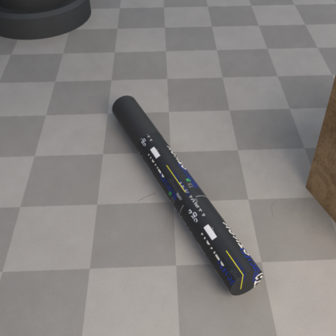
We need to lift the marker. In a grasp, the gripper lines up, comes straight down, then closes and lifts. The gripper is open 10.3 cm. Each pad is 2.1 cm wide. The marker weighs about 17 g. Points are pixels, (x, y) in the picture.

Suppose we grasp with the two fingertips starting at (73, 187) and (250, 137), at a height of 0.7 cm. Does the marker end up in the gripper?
Yes
